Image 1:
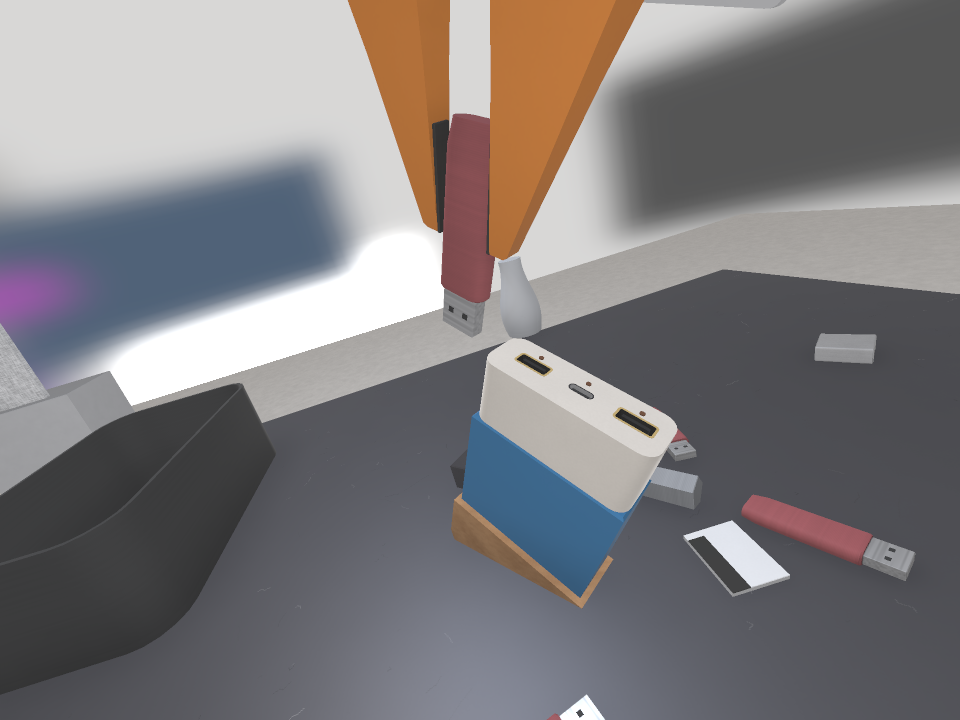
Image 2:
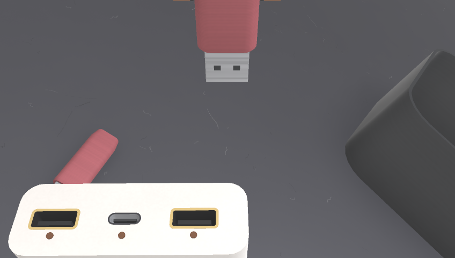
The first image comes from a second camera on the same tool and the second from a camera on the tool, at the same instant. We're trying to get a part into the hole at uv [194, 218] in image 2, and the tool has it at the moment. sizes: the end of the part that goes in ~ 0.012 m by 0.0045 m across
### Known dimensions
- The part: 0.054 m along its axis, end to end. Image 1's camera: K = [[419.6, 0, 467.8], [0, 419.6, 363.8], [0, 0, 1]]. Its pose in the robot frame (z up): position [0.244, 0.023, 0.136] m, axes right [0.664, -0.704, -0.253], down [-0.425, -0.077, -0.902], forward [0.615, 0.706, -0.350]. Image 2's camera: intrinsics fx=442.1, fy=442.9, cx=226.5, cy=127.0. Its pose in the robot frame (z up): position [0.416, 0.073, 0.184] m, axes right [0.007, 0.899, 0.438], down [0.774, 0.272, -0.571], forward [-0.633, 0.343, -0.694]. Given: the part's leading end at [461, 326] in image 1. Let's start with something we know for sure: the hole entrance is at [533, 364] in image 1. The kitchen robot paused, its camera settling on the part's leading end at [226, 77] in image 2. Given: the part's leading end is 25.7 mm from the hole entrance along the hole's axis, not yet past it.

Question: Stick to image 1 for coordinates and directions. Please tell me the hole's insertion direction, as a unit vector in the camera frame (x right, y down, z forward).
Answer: [-0.08, 0.78, 0.62]
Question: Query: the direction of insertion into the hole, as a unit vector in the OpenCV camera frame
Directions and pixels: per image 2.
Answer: [0.00, 0.63, 0.77]
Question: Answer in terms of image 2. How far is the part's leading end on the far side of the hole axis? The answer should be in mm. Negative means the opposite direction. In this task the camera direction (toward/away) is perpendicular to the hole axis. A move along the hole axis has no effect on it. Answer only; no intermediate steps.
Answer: 30.9
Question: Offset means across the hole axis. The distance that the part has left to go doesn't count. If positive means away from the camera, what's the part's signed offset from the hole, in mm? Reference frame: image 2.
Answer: +30.9 mm
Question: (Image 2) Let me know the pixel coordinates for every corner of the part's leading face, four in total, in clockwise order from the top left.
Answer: [206, 71], [247, 71], [247, 82], [206, 82]
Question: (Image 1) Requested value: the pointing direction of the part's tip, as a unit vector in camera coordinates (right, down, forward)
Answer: [-0.08, 0.78, 0.62]
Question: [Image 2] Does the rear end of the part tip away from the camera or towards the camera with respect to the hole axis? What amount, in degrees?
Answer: 0 degrees
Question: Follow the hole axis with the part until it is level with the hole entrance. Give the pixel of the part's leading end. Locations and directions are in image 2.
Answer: [226, 132]
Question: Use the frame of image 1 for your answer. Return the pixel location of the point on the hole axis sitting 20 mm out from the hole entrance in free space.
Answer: [543, 318]
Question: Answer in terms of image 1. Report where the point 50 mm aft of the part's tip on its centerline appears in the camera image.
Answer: [477, 139]
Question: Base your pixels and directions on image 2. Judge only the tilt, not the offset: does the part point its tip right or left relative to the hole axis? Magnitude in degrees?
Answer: 0 degrees
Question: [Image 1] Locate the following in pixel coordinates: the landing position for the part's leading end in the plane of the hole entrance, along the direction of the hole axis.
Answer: [456, 390]
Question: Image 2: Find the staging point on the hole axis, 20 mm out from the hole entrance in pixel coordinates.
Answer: [189, 180]
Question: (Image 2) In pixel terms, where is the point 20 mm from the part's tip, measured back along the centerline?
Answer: [226, 20]
